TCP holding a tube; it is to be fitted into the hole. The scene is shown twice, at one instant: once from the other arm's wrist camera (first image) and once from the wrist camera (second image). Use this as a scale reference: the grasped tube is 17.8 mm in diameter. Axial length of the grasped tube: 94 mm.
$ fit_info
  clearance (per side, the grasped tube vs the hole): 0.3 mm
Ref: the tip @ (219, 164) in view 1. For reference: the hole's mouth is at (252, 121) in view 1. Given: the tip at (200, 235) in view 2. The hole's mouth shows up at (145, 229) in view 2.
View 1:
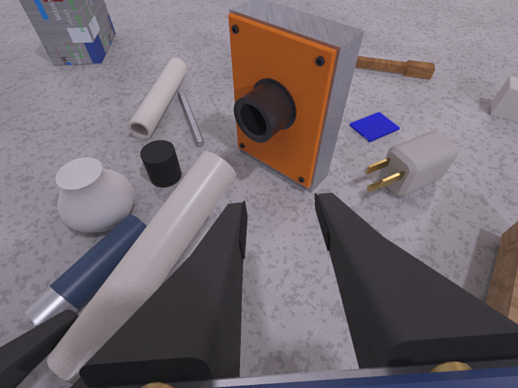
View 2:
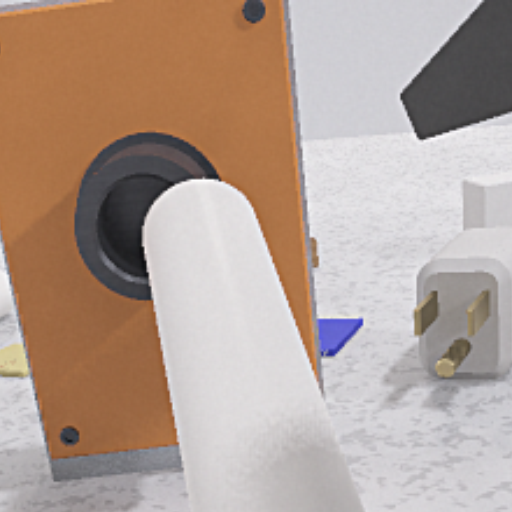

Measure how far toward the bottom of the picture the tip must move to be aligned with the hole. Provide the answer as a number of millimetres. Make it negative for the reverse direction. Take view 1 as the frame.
-7.0
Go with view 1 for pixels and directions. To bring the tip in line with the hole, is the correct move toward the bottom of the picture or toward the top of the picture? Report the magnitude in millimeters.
up, 7.0 mm
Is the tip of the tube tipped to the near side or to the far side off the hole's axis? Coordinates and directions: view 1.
near side
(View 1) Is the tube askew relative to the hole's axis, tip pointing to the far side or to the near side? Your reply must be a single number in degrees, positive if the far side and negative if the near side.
-8.0
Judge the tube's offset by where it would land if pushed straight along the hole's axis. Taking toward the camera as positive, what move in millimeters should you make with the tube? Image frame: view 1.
-11.0 mm
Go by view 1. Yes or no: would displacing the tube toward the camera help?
No
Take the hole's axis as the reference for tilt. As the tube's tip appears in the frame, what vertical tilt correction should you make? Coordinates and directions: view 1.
Tip tilted down
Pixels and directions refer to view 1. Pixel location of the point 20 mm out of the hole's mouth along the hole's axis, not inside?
(225, 140)
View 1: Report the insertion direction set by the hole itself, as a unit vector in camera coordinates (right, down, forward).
[0.64, -0.60, 0.48]
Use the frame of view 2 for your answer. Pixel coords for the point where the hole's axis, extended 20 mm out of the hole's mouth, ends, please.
(135, 251)
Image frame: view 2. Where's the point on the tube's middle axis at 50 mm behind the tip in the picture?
(250, 420)
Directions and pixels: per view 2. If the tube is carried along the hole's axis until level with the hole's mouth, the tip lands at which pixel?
(207, 198)
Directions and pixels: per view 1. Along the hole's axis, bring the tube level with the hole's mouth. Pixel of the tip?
(270, 124)
